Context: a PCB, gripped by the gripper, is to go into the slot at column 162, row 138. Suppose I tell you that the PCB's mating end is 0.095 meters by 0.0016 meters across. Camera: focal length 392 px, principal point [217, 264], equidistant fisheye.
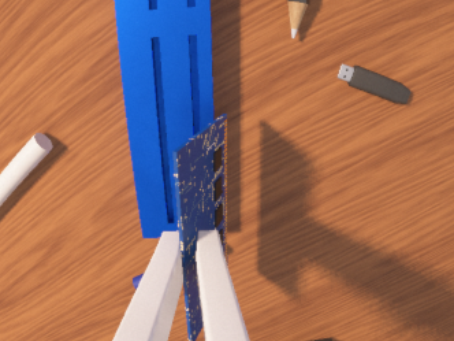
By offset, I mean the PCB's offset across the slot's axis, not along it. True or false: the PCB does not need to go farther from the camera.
True
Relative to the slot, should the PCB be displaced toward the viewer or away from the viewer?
Toward the viewer
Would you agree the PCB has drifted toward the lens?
No
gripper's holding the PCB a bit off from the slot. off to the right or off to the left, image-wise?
to the right
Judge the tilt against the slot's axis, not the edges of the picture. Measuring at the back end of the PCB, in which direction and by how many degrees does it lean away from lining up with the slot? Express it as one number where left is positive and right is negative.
+19.5°
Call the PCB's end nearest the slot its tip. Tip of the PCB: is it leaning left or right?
Right.
